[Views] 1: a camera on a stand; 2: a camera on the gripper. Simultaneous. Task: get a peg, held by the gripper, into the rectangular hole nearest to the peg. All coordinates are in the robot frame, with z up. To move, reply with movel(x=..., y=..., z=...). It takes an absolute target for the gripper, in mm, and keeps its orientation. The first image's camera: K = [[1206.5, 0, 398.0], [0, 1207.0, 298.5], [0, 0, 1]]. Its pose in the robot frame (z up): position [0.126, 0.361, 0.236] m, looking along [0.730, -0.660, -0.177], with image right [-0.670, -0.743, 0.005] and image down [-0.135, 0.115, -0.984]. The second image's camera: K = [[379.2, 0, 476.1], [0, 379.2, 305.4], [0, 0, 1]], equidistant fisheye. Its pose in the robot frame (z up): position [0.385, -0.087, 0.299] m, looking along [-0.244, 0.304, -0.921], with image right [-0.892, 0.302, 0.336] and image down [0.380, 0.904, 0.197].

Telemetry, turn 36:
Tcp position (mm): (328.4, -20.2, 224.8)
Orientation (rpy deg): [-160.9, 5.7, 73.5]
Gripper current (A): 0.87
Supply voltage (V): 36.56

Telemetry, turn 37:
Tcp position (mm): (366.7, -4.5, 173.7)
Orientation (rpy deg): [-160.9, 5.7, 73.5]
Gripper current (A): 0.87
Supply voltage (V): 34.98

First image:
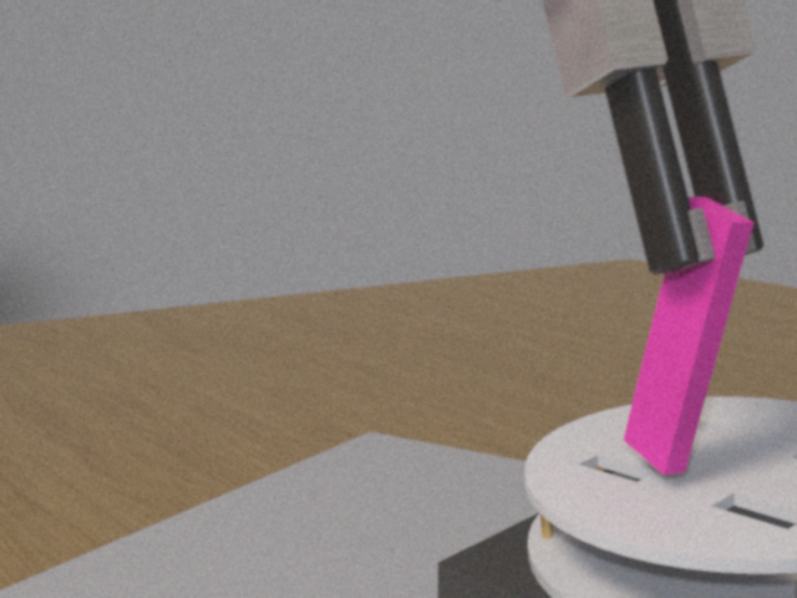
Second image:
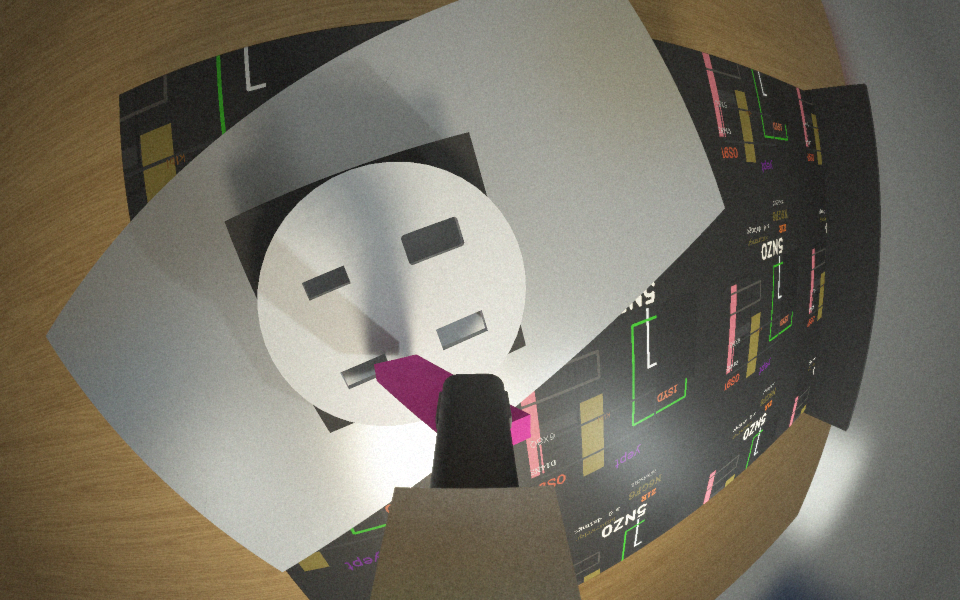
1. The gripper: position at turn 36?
(328.4, -20.2, 224.8)

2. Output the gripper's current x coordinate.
366.7 mm

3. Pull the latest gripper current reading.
0.87 A

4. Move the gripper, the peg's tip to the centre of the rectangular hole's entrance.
movel(x=384.5, y=-5.7, z=164.2)
